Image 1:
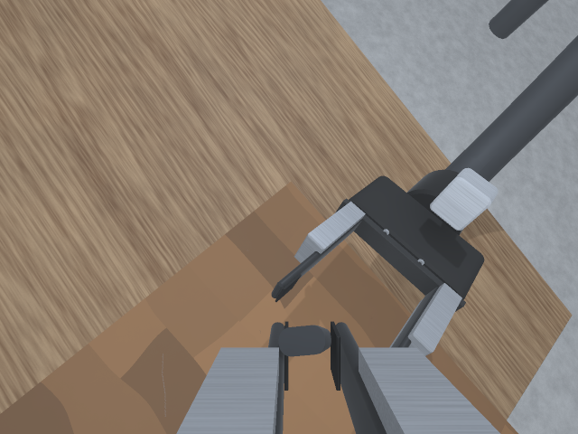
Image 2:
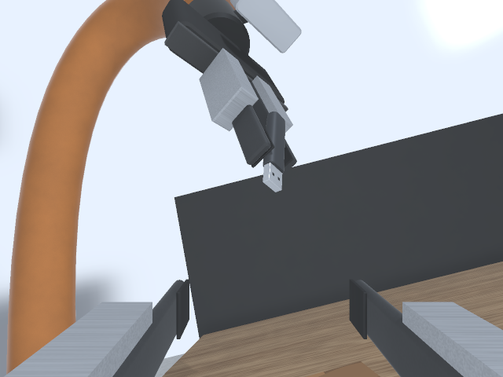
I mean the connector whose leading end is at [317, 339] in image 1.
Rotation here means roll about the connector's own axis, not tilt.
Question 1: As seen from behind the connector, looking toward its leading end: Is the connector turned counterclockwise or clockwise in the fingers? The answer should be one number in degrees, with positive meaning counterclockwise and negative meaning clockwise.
5
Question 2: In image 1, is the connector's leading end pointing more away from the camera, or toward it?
away
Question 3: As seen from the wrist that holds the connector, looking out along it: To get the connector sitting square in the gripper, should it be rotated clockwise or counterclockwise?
clockwise
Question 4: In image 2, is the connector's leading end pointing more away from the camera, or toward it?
toward
